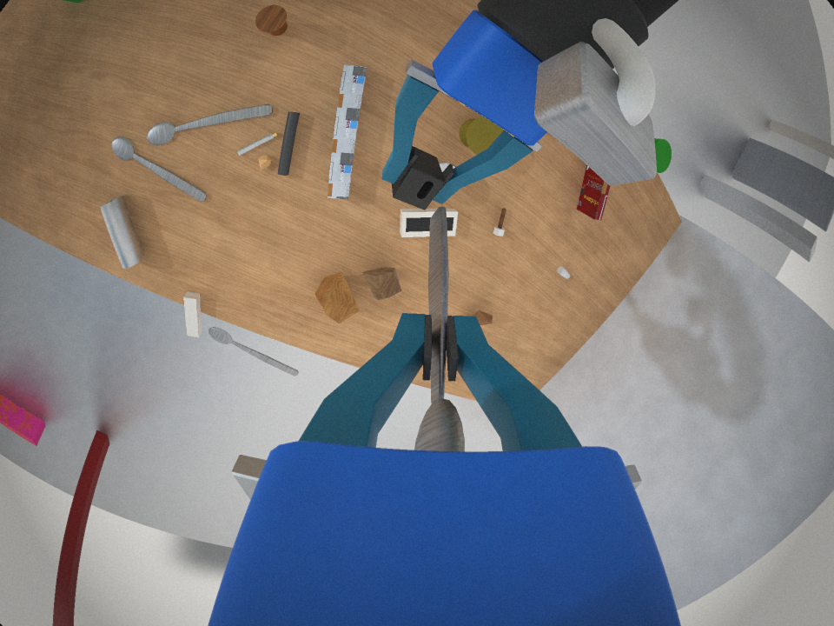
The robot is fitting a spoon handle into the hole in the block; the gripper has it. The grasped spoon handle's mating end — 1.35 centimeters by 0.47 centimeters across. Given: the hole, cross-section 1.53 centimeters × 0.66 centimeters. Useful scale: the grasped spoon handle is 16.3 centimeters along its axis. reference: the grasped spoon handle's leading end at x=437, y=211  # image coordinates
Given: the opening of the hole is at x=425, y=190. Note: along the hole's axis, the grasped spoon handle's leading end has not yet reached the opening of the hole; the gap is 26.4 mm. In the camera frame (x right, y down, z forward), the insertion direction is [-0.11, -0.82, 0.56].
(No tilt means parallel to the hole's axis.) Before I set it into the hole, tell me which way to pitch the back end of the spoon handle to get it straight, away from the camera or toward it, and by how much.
Away from the camera by 8°
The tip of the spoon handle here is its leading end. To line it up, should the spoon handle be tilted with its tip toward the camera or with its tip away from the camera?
Tilt it 8° with its tip toward the camera.
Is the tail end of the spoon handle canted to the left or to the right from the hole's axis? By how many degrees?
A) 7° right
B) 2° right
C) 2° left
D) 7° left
D
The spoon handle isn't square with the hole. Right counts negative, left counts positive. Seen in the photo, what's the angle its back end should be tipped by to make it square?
-7°
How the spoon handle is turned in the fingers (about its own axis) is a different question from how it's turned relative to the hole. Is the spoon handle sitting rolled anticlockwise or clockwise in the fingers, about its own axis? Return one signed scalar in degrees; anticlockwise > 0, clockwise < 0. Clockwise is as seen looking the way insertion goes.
-31
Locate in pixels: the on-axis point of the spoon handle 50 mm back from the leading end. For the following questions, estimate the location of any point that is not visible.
x=438, y=264
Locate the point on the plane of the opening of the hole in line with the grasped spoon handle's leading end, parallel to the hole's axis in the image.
x=431, y=188
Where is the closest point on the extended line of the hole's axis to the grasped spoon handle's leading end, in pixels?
x=430, y=213
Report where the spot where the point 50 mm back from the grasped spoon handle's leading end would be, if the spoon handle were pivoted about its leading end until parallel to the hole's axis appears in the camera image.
x=453, y=271
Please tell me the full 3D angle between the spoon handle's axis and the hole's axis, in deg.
11°
